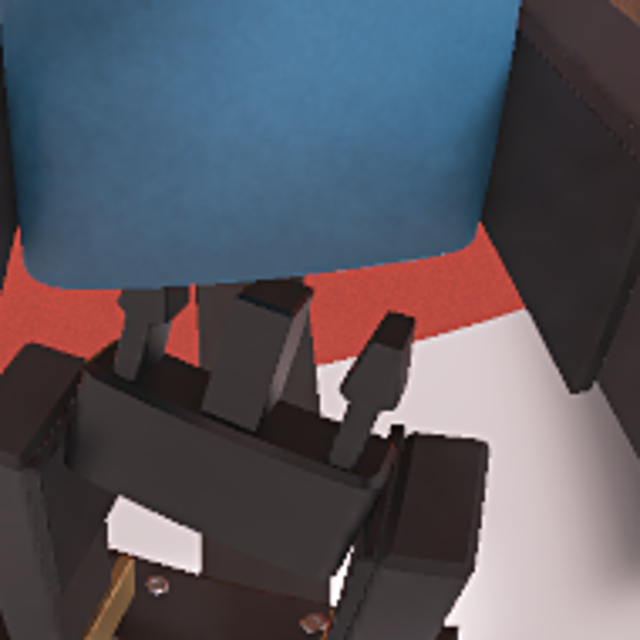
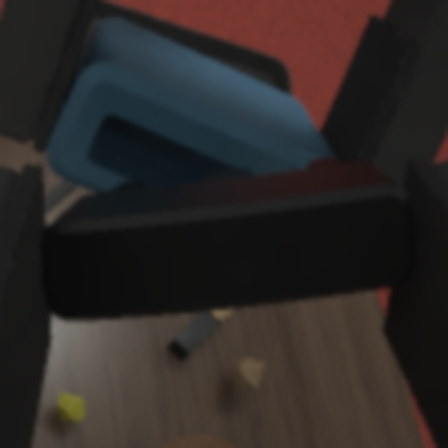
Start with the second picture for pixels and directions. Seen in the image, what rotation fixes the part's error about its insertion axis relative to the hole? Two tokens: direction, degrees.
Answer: clockwise 33.3
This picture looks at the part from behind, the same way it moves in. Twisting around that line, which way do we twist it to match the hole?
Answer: Clockwise.
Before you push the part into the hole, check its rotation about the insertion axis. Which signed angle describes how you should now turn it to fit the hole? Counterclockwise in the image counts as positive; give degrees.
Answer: -33.3°
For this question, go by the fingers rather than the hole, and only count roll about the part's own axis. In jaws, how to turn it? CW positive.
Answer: +7.2°
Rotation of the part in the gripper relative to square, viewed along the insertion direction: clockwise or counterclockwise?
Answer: Counterclockwise
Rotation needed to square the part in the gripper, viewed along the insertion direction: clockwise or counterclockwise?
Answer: Clockwise
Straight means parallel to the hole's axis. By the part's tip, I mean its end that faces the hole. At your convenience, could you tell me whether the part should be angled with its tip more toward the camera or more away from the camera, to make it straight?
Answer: Toward
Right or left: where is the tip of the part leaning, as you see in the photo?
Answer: right
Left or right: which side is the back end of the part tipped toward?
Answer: Left
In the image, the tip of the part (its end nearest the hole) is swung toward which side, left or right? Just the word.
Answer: right
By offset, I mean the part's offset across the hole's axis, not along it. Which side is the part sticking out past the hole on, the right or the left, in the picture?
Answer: right
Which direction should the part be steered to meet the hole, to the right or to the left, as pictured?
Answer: It should be steered to the left.
